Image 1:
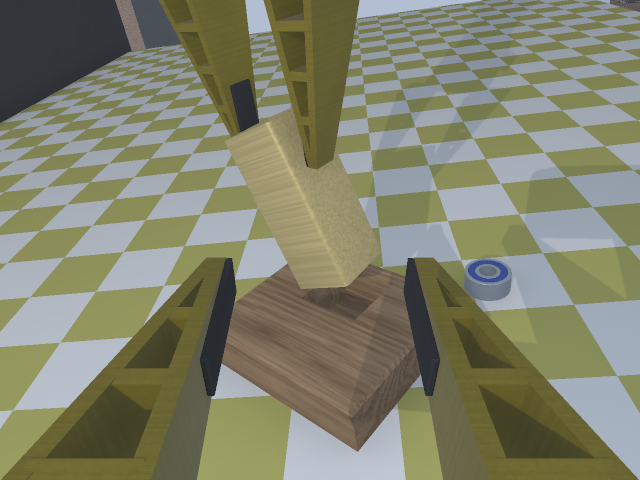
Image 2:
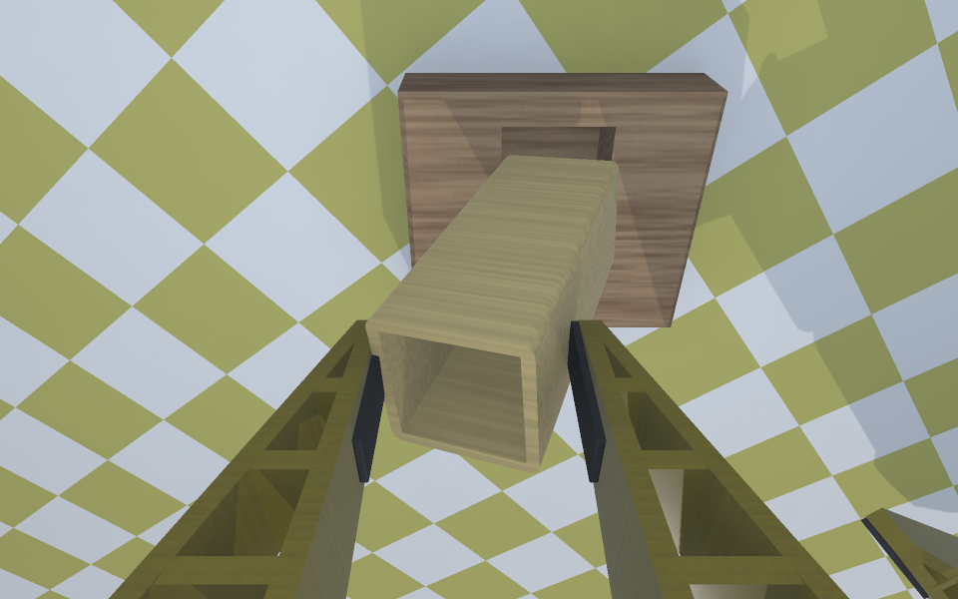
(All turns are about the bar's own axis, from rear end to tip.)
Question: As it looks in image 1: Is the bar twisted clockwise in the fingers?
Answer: No

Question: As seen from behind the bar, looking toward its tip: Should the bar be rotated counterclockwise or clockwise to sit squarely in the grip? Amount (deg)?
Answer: Clockwise, 5°

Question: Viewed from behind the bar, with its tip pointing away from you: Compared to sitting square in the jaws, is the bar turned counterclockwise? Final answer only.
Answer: Yes
